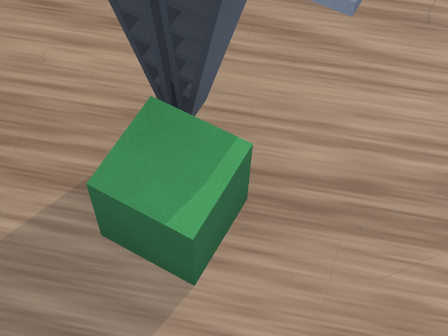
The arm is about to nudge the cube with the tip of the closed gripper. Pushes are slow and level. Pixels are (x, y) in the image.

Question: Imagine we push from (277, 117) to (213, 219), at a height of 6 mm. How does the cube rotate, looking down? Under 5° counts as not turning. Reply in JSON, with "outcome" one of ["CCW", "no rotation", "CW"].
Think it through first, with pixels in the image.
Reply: In the image, it goes mostly down.
The center of mass is at (172, 192). Projected to the push's height, it's at (174, 208).
The push's line passes right of the center of mass.
Pushing down, right of the center of mass, turns it clockwise.
Answer: {"outcome": "CW"}
